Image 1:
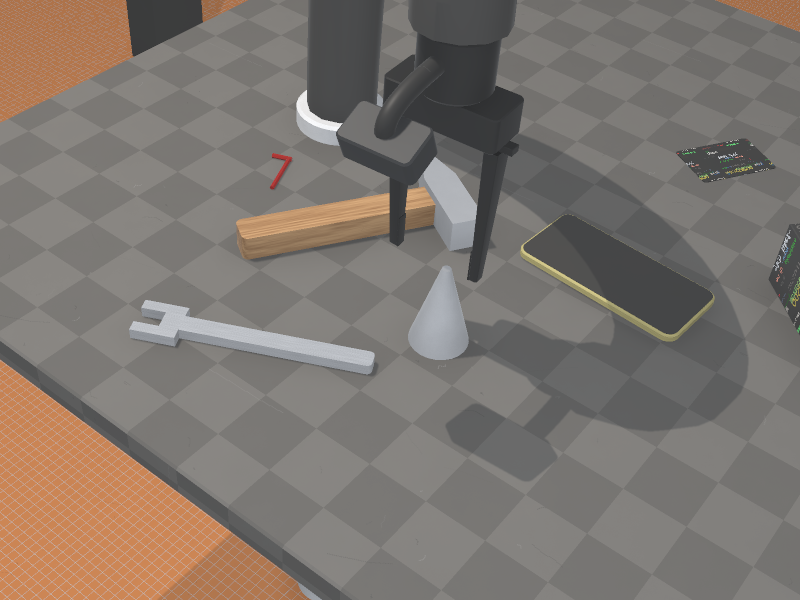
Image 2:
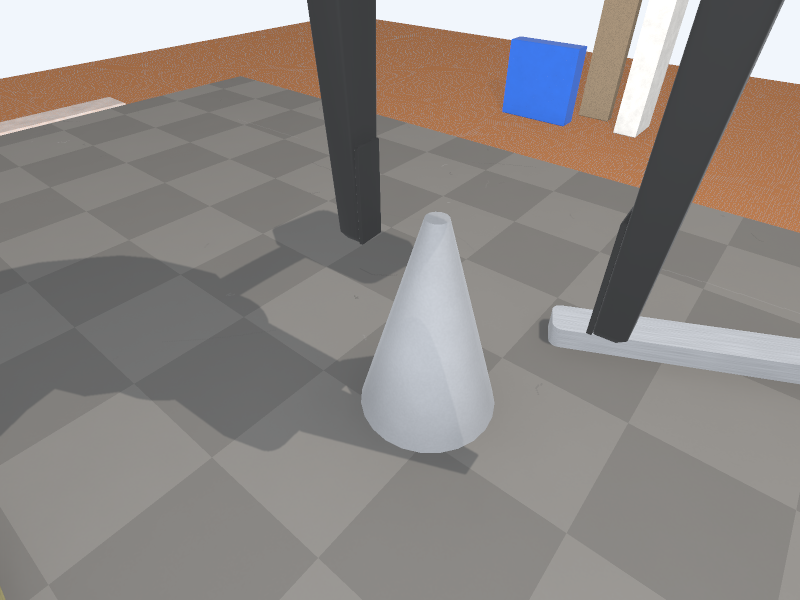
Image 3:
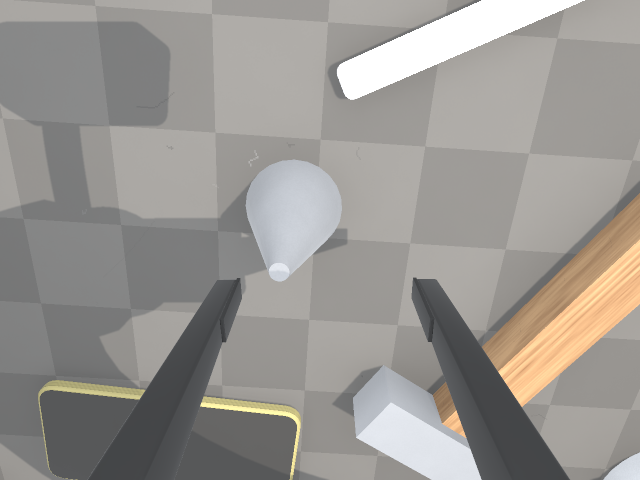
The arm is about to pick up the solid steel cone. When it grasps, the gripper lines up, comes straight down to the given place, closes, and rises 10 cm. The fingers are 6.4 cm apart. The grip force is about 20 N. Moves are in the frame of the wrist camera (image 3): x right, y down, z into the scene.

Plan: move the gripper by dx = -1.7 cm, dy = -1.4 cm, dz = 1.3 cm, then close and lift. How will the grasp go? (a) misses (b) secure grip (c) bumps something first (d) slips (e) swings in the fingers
b

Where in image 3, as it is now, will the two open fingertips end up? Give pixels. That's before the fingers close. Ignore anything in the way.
(206, 249) and (364, 249)
